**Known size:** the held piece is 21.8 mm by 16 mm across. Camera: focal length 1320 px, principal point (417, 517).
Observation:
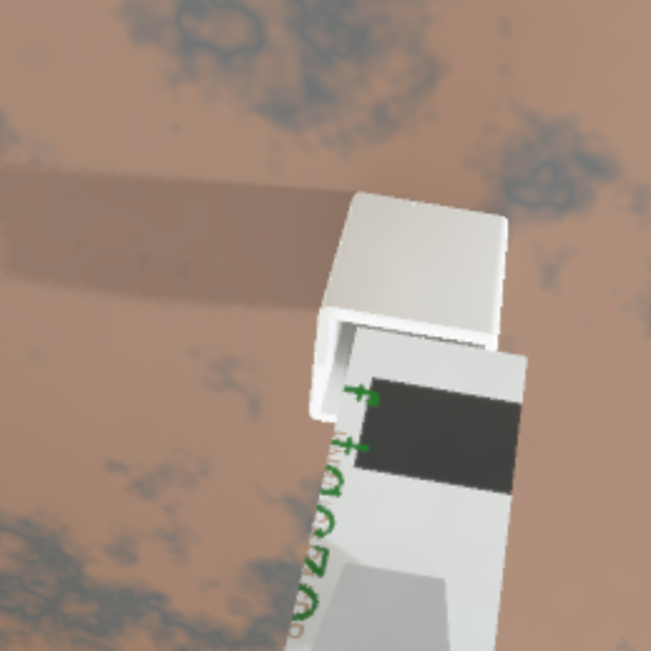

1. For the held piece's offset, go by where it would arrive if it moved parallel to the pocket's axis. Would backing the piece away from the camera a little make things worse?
No

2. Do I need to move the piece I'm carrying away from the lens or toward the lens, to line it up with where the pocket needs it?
I need to move it away from the lens.

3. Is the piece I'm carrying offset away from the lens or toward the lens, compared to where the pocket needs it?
It's offset toward the lens.

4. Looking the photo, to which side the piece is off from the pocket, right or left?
Right

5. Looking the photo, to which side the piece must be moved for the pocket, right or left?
Left

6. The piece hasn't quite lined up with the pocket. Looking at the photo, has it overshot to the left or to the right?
It has overshot to the right.

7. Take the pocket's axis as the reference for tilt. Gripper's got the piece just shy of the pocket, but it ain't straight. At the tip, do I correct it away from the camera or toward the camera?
Away

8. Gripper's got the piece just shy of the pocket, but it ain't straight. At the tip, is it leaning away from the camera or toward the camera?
Toward

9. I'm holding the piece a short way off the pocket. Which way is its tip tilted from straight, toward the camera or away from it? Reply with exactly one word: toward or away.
toward
